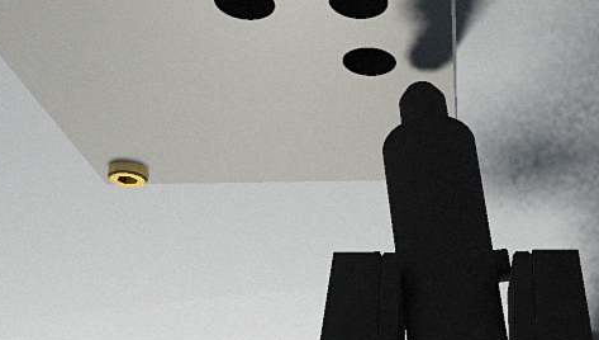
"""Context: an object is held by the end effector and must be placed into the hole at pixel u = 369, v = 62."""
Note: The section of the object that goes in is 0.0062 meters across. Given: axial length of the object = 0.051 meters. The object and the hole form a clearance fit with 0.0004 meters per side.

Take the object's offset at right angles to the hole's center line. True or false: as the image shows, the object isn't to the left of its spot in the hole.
True
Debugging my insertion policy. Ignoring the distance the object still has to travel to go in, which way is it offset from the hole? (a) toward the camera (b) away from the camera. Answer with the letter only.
b
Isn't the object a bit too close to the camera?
No
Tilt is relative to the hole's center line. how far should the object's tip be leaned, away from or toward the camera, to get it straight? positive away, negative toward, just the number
-18°
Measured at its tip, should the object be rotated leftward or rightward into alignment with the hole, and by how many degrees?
Rightward, 6°
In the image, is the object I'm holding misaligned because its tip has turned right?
No
